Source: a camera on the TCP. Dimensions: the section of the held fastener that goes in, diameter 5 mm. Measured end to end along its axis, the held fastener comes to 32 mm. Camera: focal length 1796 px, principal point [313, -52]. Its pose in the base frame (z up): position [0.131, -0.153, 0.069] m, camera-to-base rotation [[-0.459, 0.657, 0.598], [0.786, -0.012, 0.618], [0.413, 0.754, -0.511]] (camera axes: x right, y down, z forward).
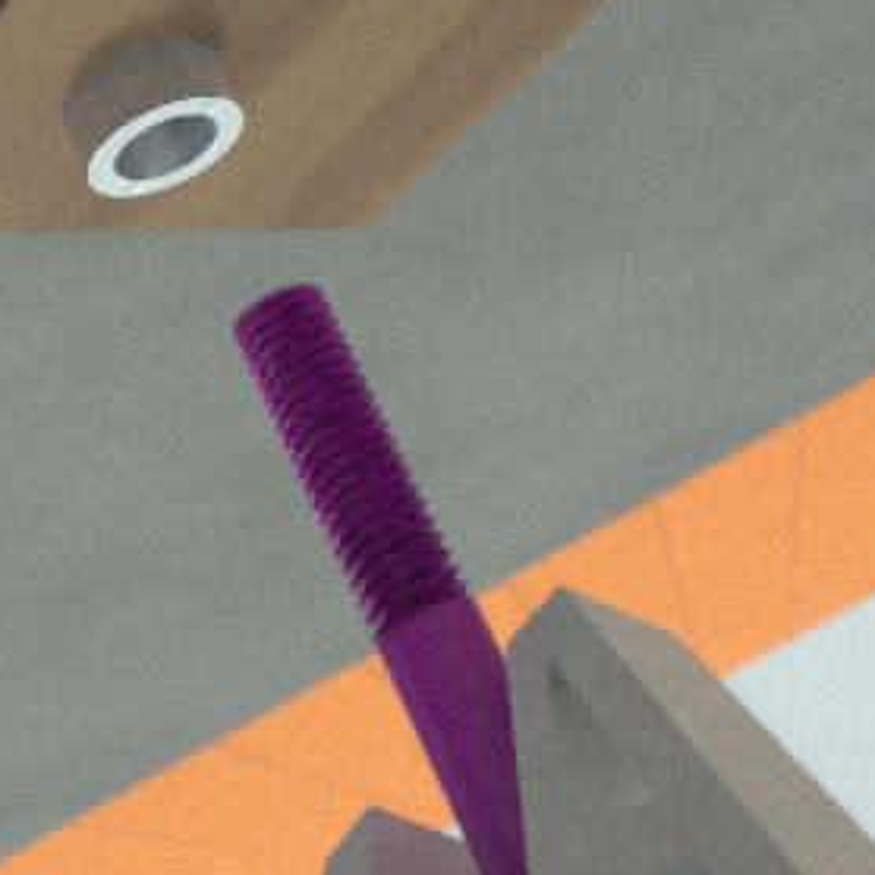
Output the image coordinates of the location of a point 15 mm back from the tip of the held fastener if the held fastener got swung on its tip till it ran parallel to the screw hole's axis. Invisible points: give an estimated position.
[412, 599]
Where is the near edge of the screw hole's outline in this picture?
[155, 124]
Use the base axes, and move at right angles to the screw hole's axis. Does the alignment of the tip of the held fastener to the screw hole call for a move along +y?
no
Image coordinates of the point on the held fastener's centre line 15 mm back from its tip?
[414, 598]
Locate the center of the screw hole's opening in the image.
[166, 147]
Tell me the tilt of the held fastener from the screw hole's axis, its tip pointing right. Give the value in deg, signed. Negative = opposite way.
0
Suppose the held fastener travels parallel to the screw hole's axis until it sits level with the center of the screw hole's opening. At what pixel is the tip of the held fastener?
[200, 147]
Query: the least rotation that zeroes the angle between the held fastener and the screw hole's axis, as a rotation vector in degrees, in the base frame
[0, 0, 0]
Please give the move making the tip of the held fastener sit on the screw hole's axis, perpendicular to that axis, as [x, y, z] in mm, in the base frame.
[-0.3, -2.2, 0.0]
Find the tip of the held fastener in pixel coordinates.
[276, 309]
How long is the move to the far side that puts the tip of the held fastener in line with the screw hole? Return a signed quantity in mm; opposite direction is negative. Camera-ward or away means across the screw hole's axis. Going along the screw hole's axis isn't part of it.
-2
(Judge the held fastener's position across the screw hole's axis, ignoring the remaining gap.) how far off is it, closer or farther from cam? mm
farther, 2 mm
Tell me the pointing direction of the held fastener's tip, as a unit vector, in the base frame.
[0.01, 0.00, -1.00]
